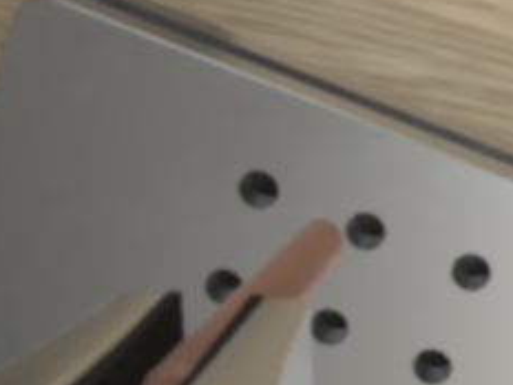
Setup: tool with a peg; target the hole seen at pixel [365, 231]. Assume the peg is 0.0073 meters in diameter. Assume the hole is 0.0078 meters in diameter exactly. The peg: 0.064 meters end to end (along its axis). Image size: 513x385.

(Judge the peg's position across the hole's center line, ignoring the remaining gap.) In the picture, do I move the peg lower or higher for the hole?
Move it lower in the picture.
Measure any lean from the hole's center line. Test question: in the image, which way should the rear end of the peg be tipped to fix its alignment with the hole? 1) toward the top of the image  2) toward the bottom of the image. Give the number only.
2
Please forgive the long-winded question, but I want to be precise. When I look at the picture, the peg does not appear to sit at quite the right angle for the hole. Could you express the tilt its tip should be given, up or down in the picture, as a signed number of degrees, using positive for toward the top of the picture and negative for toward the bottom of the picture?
+8°
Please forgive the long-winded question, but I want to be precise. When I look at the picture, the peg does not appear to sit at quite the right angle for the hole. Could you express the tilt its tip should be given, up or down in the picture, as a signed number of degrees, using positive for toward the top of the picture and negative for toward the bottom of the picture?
+8°
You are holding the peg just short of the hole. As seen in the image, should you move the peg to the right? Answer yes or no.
No
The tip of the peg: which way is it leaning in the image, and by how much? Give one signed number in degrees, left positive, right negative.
3°
